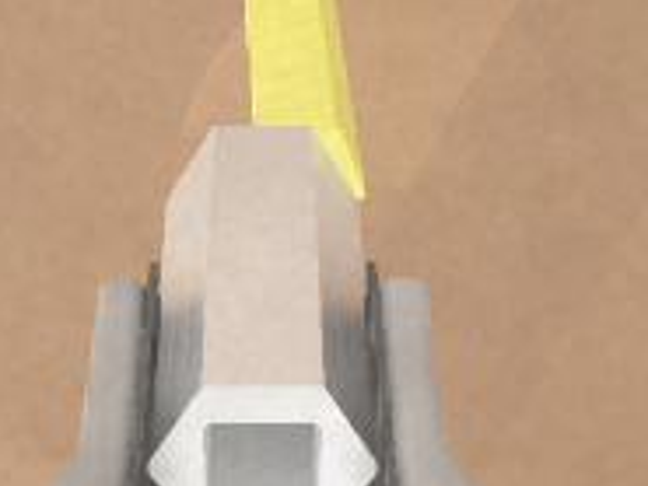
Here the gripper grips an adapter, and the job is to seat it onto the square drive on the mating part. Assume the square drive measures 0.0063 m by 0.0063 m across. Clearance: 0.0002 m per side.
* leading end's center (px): (262, 197)
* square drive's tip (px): (311, 177)
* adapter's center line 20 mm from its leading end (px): (262, 360)
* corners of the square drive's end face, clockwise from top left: (254, 156), (339, 127), (367, 197), (285, 225)
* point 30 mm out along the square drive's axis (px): (345, 456)
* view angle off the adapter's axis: 31°
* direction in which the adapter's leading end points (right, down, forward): [0.00, -0.63, 0.78]
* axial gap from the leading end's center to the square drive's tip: 0.6 mm
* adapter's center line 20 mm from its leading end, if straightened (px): (276, 372)
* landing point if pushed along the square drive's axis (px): (262, 192)
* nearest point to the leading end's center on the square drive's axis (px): (312, 181)
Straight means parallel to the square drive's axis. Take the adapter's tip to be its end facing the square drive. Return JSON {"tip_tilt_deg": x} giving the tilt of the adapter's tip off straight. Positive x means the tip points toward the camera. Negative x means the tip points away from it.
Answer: {"tip_tilt_deg": -3}
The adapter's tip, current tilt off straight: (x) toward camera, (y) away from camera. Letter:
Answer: y
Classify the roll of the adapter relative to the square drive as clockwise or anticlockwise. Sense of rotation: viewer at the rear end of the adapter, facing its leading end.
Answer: clockwise
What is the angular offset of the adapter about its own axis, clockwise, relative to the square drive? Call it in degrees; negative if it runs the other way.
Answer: 21
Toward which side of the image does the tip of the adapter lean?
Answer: Right
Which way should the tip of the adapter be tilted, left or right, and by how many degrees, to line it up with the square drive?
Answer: Left, 2 degrees
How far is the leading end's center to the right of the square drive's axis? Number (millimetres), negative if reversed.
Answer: -3.7
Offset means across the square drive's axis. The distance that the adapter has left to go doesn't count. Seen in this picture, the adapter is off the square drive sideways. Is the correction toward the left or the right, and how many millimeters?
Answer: Toward the right, 3.7 mm
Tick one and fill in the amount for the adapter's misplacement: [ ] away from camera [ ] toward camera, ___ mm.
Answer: Away from camera, 0.9 mm
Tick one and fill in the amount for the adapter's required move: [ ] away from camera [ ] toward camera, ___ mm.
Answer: Toward camera, 0.9 mm
